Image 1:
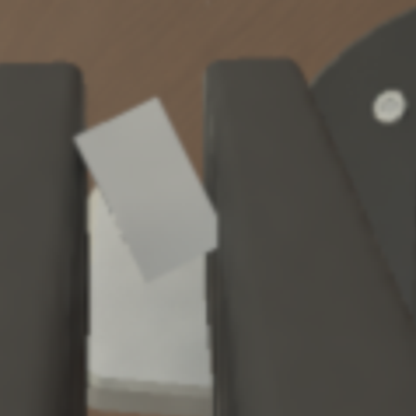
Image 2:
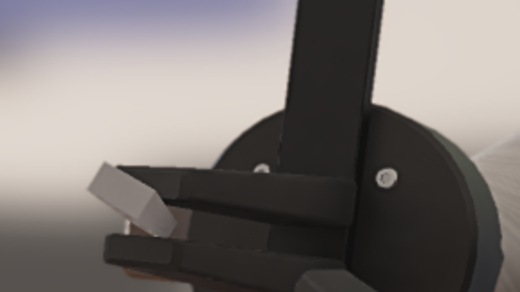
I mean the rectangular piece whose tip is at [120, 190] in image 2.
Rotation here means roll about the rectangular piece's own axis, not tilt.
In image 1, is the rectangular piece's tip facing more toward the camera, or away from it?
away
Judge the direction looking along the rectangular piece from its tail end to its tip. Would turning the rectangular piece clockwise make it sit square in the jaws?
yes
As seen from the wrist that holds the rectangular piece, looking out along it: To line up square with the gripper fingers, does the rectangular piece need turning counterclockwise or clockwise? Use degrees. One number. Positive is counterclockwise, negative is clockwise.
-25.3
